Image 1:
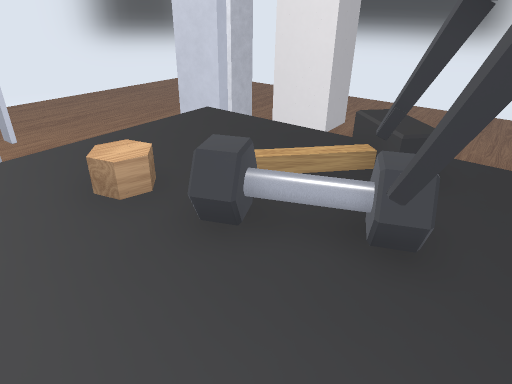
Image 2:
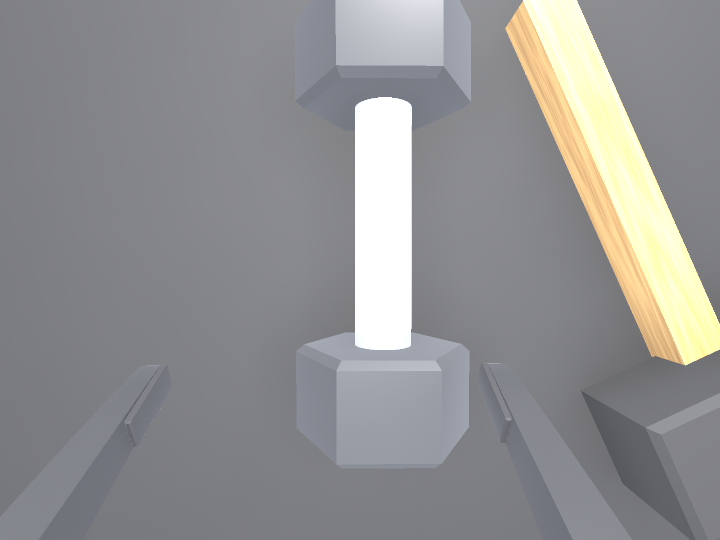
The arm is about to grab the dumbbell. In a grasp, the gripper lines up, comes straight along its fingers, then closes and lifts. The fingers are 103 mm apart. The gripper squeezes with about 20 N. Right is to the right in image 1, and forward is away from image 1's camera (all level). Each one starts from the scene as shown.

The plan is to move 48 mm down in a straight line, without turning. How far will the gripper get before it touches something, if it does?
About 25 mm

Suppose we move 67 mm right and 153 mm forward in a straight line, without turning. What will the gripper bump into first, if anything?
Nothing

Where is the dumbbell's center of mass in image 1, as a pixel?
(307, 189)
